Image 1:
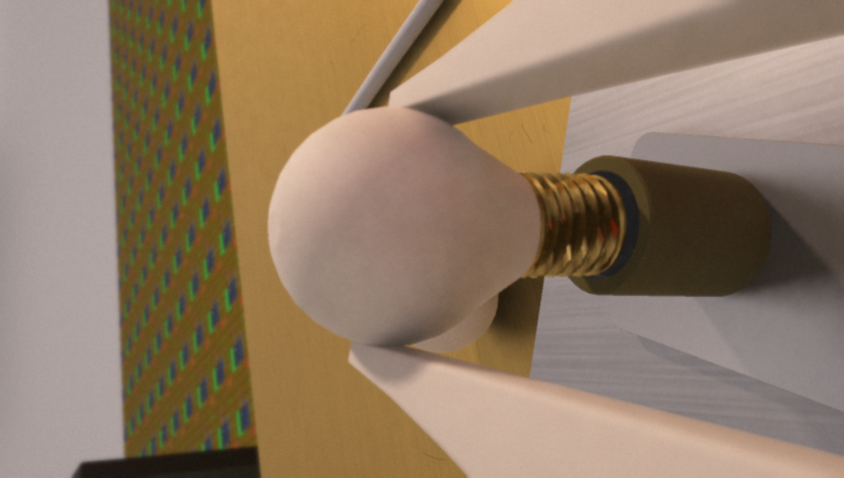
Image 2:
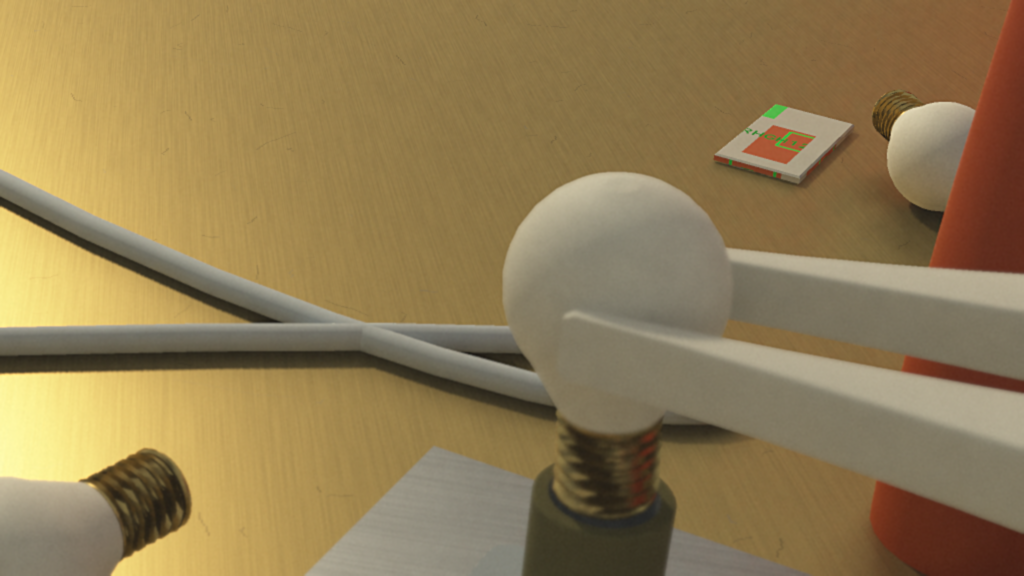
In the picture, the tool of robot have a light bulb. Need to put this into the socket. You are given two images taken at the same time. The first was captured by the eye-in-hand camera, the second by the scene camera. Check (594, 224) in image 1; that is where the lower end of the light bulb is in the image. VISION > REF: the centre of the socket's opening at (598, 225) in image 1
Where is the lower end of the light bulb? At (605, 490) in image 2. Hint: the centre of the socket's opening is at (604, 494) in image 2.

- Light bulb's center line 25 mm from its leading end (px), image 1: (464, 226)
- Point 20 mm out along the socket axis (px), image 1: (501, 217)
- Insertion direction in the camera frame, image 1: [0.86, 0.05, 0.51]
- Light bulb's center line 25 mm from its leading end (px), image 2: (613, 358)
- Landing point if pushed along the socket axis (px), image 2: (605, 494)
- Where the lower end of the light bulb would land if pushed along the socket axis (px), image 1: (598, 224)
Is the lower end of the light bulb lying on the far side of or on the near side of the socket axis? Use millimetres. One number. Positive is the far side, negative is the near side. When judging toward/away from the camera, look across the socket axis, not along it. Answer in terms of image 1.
0.0
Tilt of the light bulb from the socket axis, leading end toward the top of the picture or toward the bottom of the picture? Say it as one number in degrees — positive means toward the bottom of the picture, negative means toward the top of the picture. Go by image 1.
-4
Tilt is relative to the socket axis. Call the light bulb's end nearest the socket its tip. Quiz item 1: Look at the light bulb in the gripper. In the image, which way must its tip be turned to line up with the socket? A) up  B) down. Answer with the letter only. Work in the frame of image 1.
B
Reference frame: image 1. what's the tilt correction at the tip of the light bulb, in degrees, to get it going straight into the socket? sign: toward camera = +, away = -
-3°
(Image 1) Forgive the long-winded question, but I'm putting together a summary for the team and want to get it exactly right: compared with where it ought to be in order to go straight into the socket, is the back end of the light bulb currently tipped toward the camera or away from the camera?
Away
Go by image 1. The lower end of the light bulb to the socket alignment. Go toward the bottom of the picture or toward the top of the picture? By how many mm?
0.1 mm down
